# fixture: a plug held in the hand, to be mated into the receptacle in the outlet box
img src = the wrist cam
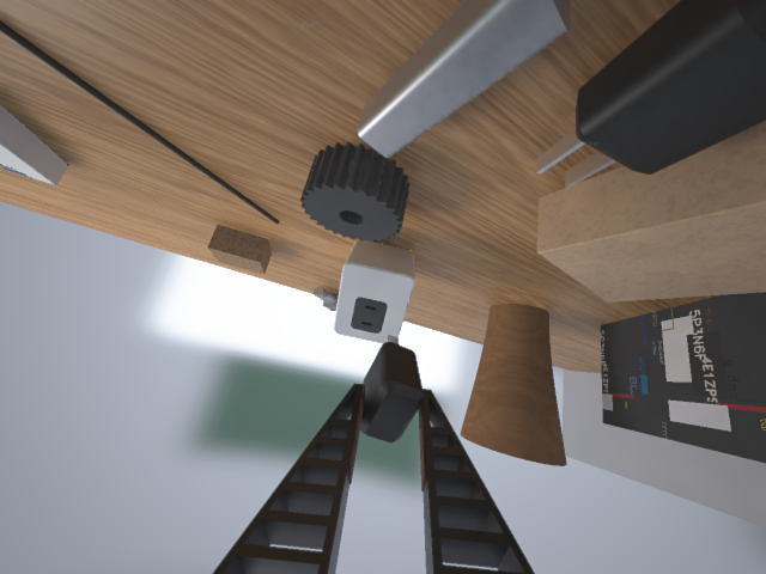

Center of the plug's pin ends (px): (388, 345)
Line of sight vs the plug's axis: 34°
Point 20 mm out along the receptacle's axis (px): (364, 335)
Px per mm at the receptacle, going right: 1.6
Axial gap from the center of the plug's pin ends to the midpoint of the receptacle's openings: 24.4 mm
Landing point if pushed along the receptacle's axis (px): (390, 320)
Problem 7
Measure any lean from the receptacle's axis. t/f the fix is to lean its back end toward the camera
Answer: false
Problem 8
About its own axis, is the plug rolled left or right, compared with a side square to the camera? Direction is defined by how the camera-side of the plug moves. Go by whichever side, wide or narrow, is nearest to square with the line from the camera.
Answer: Right
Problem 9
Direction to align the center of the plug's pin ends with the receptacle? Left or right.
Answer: Left
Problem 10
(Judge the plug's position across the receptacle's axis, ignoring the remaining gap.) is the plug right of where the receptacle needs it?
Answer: yes
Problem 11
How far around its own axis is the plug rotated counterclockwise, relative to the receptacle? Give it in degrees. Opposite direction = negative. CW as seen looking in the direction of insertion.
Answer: -11
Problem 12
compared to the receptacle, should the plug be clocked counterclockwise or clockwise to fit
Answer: counterclockwise
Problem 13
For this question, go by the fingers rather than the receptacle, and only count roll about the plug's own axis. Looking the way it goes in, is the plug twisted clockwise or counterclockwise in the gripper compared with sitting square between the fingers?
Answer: It's twisted clockwise in the gripper.
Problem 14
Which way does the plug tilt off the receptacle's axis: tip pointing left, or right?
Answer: Left
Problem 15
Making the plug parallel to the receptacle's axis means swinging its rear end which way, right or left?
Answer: Left
